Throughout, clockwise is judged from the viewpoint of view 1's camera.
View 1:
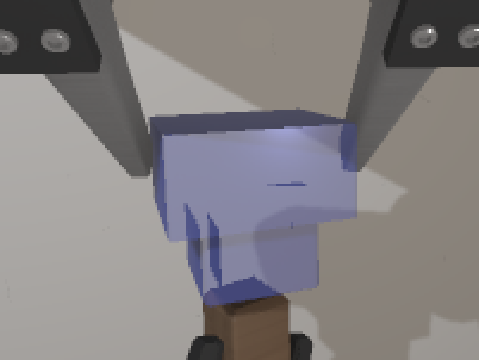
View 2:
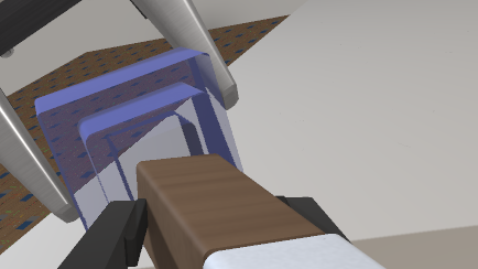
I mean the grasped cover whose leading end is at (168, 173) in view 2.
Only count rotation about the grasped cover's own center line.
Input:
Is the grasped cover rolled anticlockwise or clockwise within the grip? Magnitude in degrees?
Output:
anticlockwise, 15°
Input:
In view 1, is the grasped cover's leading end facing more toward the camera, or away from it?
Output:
away
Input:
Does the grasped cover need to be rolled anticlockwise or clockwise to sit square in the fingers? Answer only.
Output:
clockwise
